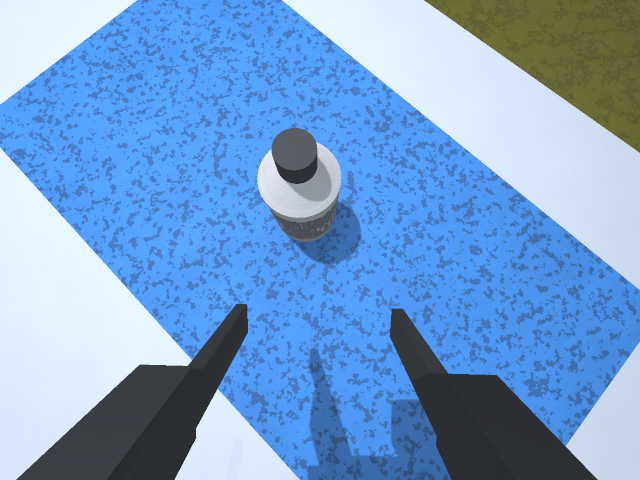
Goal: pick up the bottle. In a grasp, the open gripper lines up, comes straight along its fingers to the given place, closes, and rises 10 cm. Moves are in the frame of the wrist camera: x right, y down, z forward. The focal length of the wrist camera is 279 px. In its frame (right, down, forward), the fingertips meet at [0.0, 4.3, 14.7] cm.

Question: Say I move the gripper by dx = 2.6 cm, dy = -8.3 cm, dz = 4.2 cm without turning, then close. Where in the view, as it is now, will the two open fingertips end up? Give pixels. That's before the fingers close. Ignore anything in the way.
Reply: [303, 179] and [413, 182]

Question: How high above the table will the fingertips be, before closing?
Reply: 11.9 cm

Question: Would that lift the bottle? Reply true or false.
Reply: false
